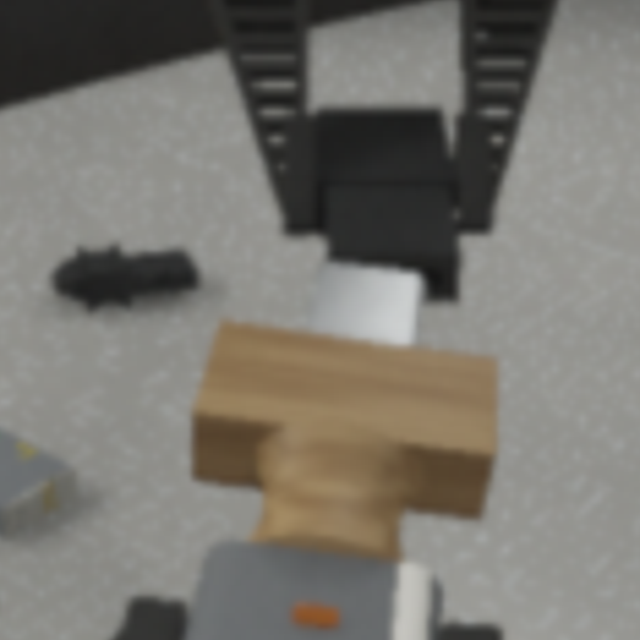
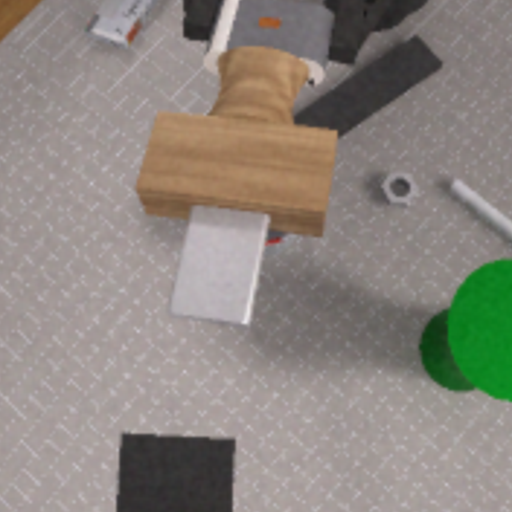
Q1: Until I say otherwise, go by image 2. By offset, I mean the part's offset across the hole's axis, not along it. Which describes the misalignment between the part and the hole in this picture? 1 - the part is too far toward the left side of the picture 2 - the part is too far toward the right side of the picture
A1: 2
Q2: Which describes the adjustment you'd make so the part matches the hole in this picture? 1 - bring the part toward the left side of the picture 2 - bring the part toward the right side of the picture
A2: 1
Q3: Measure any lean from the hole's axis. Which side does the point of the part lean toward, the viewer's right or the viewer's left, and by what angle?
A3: The viewer's left, 7.6°
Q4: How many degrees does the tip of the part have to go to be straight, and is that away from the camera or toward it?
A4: 1.6°, away from the camera
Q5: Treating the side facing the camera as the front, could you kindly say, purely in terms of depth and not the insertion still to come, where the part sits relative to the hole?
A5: In front of it
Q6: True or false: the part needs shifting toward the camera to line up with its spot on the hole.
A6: False
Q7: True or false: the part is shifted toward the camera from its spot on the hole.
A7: True
